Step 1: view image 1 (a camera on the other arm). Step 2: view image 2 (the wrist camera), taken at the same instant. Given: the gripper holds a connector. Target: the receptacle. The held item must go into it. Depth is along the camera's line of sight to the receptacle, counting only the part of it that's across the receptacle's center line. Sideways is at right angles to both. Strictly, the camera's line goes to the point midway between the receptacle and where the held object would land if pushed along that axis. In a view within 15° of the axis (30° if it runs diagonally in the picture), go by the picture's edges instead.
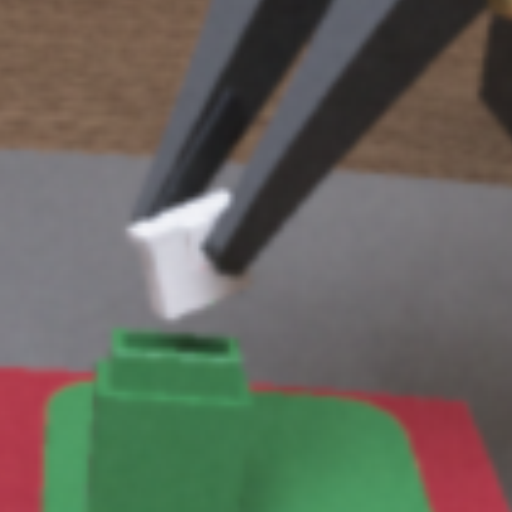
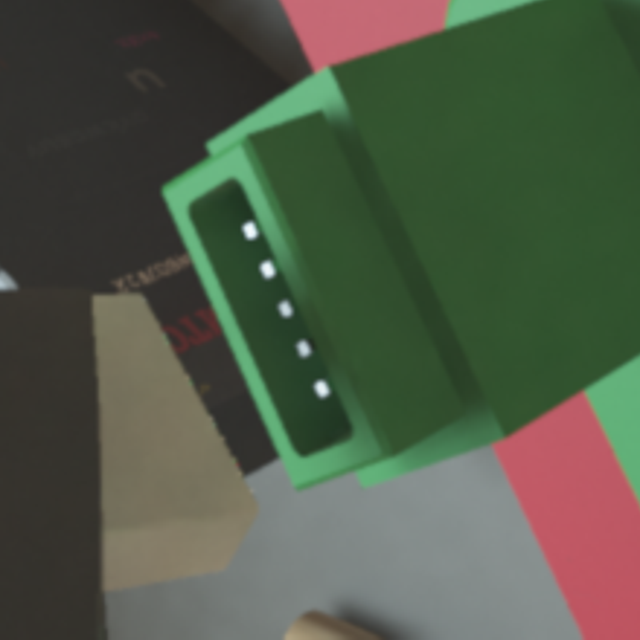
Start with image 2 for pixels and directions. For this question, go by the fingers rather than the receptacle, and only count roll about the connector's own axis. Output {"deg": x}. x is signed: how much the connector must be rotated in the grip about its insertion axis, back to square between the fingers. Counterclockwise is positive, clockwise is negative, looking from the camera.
{"deg": 22}
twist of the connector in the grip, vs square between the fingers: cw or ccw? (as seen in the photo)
cw
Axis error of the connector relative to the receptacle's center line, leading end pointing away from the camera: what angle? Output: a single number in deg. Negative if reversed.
-1
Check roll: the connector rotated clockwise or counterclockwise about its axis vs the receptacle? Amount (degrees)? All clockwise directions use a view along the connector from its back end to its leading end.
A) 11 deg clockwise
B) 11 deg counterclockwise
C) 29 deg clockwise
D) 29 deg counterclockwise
D
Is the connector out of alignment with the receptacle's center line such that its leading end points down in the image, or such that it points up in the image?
Down
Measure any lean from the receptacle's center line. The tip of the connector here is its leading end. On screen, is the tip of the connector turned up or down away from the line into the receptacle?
down
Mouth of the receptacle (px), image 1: (176, 343)
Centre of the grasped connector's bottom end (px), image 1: (203, 299)
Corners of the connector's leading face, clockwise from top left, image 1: (152, 312), (237, 277), (254, 286), (169, 321)
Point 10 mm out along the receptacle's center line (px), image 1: (182, 284)
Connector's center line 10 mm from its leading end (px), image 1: (191, 240)
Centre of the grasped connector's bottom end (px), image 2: (183, 424)
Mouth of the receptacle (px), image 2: (267, 317)
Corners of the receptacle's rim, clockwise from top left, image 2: (183, 205), (237, 172), (358, 437), (297, 461)
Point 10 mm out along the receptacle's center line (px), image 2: (136, 377)
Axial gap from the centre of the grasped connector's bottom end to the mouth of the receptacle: 8.1 mm
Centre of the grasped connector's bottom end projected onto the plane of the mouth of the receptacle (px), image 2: (286, 373)
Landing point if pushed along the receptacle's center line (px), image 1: (198, 346)
